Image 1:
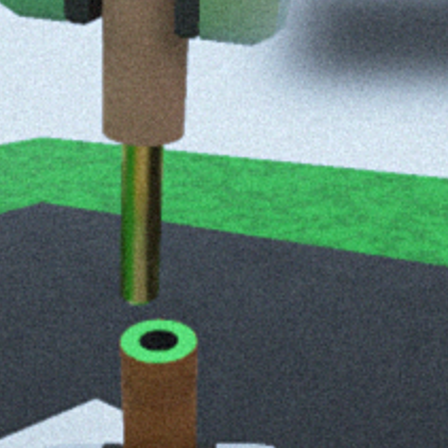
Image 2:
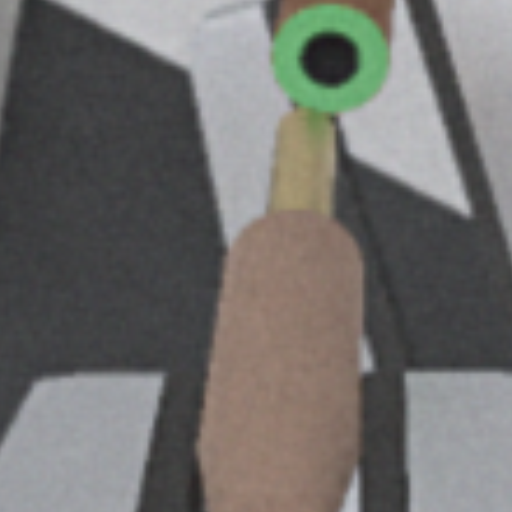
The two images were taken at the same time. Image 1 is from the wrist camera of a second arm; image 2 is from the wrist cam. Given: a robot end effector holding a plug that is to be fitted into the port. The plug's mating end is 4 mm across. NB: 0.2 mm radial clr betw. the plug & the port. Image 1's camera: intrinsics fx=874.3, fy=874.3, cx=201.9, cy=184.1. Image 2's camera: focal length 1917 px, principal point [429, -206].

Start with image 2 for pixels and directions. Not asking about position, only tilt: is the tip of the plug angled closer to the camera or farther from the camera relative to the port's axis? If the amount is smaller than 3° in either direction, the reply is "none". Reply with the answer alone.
none

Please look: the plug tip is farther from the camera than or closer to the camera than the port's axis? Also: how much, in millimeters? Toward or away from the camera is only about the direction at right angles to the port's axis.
farther, 2.4 mm

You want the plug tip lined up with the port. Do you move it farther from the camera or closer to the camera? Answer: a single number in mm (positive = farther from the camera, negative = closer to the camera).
-2.4

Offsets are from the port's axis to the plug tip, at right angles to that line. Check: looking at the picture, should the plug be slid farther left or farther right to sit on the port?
Farther right

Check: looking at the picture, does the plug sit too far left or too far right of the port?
Too far left
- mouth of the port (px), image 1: [158, 340]
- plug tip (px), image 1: [139, 297]
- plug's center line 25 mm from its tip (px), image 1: [145, 58]
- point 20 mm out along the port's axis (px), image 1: [156, 167]
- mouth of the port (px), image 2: [330, 59]
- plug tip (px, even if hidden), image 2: [305, 131]
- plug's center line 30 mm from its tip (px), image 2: [284, 391]
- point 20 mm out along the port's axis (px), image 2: [308, 201]
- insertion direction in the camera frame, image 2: [0.01, -0.28, 0.96]
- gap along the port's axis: 6.3 mm
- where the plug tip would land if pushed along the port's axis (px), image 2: [312, 89]
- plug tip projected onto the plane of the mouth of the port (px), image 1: [140, 350]
